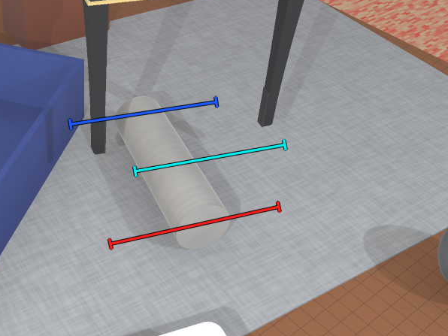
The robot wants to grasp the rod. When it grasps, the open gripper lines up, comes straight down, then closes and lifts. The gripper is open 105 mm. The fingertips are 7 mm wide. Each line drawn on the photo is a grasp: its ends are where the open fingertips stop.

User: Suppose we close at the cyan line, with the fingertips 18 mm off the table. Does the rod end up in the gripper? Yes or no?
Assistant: Yes
